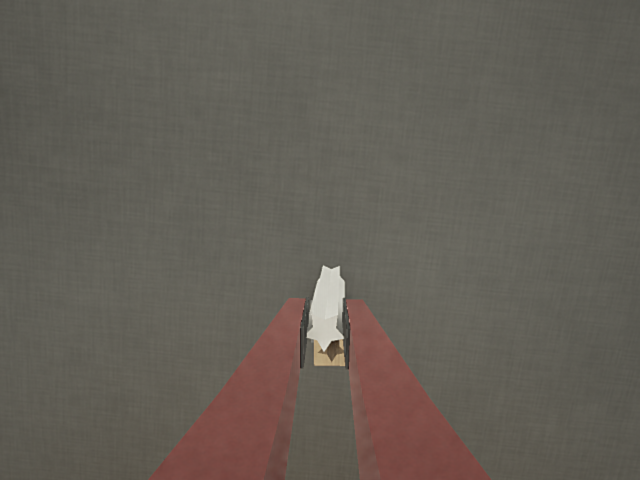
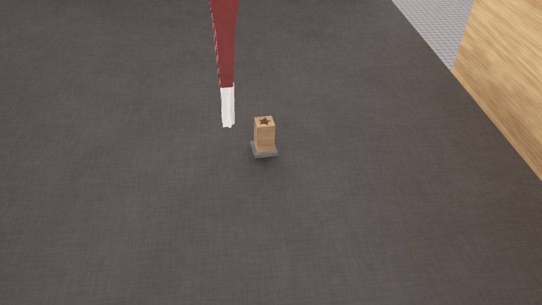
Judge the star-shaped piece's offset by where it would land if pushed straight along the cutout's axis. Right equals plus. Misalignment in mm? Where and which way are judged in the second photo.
-39 mm
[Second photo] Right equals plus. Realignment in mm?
39 mm
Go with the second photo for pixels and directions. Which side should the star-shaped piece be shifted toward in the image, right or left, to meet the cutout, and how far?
Right, 39 mm
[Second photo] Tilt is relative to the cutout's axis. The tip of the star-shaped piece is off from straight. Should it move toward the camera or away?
toward
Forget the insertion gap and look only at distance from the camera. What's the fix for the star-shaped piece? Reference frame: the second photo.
Move it away from the camera.
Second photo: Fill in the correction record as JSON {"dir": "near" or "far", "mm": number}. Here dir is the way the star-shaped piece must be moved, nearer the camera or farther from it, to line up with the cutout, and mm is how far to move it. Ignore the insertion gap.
{"dir": "far", "mm": 7}
